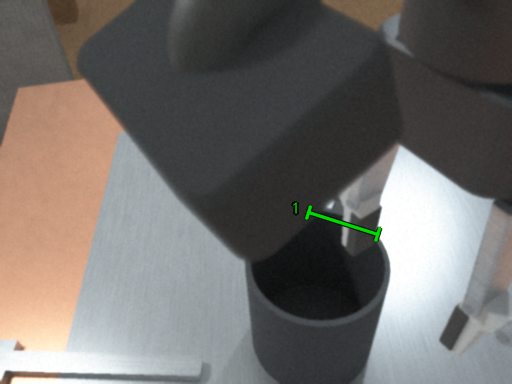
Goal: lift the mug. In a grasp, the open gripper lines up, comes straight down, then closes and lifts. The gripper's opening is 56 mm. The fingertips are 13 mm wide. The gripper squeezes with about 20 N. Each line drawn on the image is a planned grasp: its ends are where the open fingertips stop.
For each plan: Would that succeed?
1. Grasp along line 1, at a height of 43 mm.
Yes.
